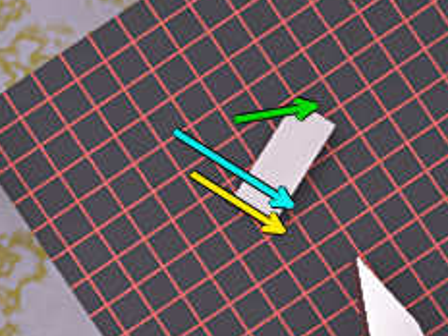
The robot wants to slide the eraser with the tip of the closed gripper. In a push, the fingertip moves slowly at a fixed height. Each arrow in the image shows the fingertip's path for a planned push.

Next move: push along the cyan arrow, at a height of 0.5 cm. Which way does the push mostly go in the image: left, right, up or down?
right

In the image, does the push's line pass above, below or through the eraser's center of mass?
Below it

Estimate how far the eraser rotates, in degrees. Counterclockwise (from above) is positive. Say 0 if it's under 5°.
49
